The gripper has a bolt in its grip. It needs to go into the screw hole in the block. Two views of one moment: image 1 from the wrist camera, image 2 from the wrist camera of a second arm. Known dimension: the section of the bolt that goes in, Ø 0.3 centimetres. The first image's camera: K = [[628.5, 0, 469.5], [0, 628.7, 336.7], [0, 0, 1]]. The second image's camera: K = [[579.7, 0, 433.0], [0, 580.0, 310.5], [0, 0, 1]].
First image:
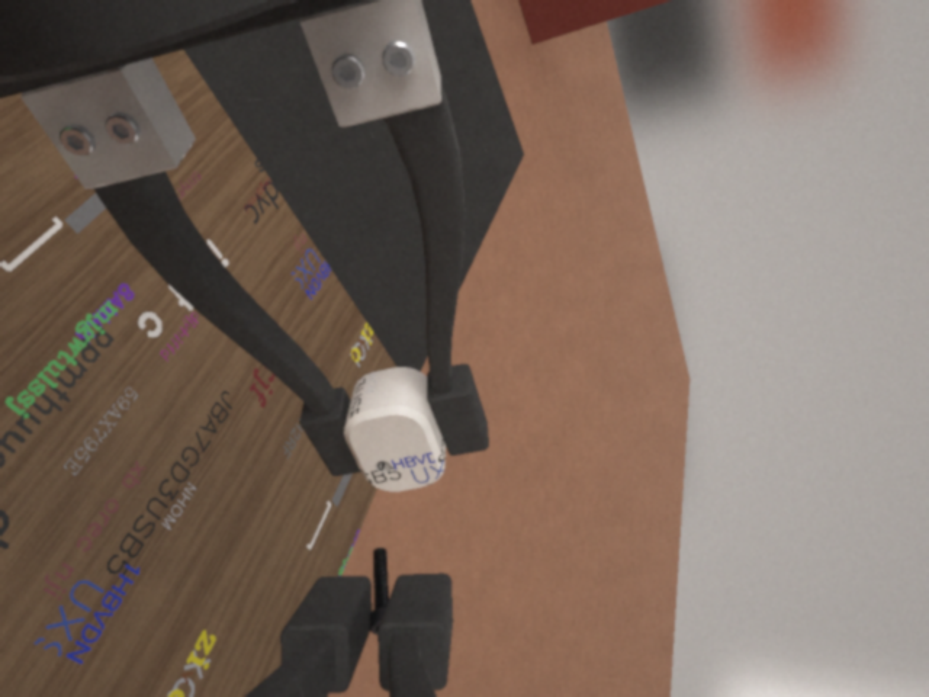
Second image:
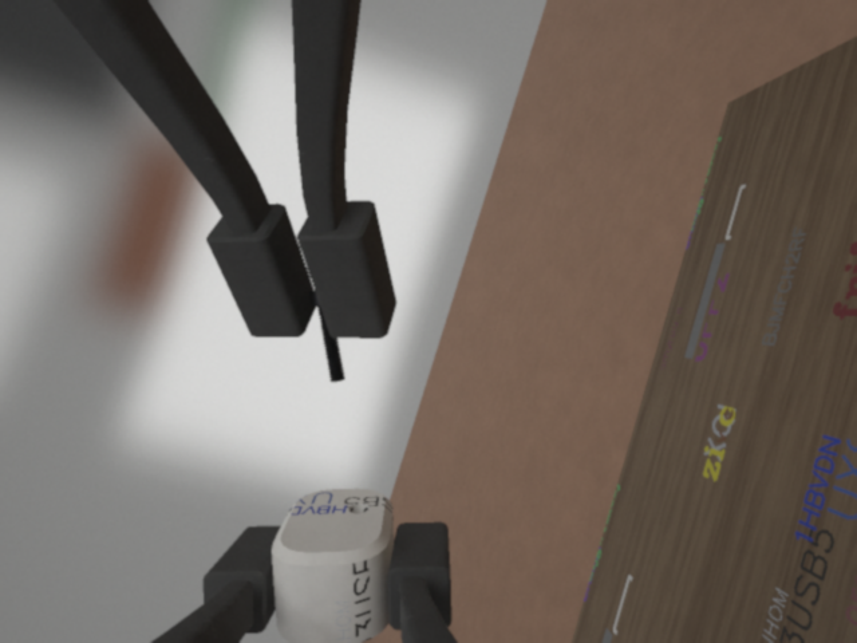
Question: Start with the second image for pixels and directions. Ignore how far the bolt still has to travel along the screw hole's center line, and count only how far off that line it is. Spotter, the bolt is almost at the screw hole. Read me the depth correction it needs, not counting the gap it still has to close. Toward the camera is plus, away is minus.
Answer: -1.1 mm
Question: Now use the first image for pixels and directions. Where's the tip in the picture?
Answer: (380, 551)
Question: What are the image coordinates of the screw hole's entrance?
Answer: (383, 467)
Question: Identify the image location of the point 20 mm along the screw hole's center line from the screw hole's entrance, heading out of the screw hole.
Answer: (373, 534)
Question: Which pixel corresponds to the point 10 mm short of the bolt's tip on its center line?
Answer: (381, 594)
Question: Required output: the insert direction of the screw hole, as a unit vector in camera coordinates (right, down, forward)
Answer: [-0.01, -0.56, 0.83]
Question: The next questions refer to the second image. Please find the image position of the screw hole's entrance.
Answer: (358, 508)
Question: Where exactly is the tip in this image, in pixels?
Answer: (337, 380)
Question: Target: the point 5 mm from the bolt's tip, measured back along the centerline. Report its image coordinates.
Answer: (333, 354)
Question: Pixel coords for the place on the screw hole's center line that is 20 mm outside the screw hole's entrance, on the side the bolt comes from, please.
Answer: (354, 408)
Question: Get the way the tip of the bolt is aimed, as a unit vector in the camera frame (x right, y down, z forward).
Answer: [0.16, 0.98, 0.11]
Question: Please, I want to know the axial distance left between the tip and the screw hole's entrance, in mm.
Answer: 25.8
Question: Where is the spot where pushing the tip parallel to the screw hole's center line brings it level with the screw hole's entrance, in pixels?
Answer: (343, 512)
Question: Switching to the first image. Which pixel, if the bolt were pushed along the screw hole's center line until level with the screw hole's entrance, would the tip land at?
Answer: (392, 460)
